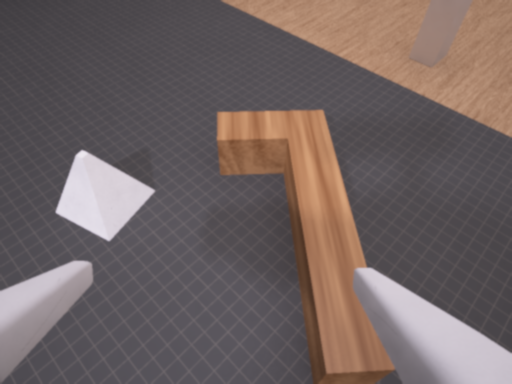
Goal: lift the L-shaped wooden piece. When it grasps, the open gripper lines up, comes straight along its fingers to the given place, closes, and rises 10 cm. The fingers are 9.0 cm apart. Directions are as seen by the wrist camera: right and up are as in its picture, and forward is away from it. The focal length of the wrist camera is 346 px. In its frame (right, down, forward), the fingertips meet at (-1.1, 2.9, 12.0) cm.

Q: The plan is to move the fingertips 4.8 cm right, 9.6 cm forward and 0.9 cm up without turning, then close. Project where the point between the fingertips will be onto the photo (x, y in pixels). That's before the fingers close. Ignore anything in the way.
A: (314, 223)

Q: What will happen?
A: It's held firmly, and lifts cleanly.

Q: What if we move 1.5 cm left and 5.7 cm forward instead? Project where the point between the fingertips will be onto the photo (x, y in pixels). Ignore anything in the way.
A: (204, 248)

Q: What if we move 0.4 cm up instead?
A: (223, 265)

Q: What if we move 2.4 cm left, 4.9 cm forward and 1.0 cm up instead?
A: (183, 231)

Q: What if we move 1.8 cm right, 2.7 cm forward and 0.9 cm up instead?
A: (272, 238)
